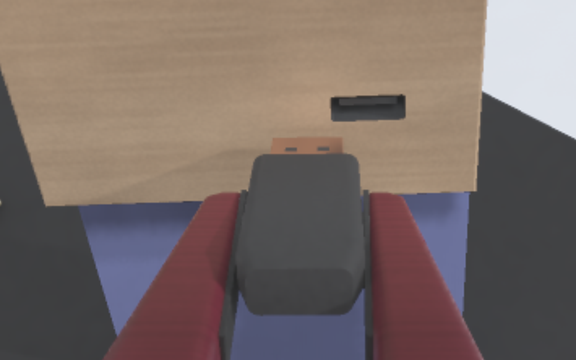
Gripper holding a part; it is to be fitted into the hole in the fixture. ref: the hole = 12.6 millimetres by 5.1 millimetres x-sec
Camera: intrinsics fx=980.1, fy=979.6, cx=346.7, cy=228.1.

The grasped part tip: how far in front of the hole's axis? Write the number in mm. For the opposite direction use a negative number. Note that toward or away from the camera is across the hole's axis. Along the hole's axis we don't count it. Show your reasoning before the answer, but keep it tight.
Leading end at (308, 149), hole at (368, 108)
Gap along the axis ≈ 2.7 mm
Pushed straight in, it lands at (308, 139)
Its miss has a component of 31.8 px away from the viewer
Scale that way ≈ 4.77 px/mm
Offset = 31.8 / 4.77 = 6.7 mm
Answer: -6.7
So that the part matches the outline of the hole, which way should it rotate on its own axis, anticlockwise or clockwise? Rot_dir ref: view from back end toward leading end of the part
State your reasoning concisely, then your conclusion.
Across its leading end, its midline runs from (272, 149) to (343, 148)
Matched to the hole, that would run from (272, 150) to (343, 147)
So it's rolled about 2° clockwise
Answer: anticlockwise
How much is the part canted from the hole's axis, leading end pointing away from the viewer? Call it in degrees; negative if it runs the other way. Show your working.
Leading end at (308, 149)
30 mm back along its center line: (303, 226)
If it were straight, that would be at (303, 273)
The difference has a component of 41.3 px toward the viewer
At about 4.99 px/mm, that's 41.3 / 4.99 = 8.3 mm
Its back end leans asin(8.3 / 30) = 16° that way, so its leading end points away from the viewer
Answer: +16
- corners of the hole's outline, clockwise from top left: (329, 97), (405, 94), (405, 119), (331, 122)
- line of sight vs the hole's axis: 35 degrees
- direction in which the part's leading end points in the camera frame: [-0.01, -0.44, 0.90]
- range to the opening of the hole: 16.6 cm
